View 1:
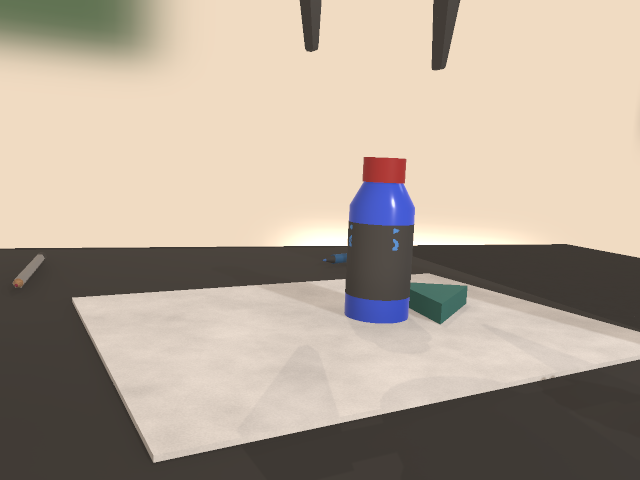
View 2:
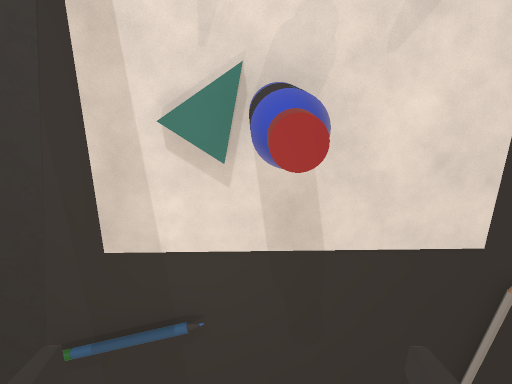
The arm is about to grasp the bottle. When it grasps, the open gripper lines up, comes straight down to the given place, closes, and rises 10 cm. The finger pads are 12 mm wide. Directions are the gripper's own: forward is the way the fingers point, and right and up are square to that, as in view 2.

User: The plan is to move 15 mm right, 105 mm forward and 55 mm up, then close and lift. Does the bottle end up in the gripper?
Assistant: Yes.

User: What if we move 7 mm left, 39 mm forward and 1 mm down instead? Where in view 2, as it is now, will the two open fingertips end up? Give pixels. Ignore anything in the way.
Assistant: (90, 287) and (351, 289)
